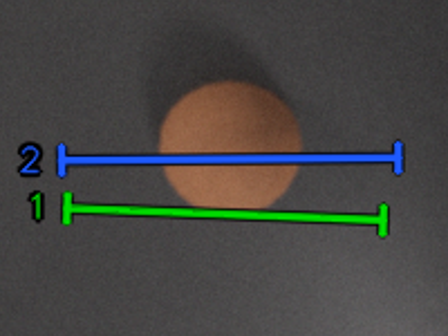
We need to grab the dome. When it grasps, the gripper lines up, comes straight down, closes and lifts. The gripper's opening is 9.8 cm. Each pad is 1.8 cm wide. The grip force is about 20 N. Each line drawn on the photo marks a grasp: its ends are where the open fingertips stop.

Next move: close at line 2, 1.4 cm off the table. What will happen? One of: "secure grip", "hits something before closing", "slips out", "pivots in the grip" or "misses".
slips out
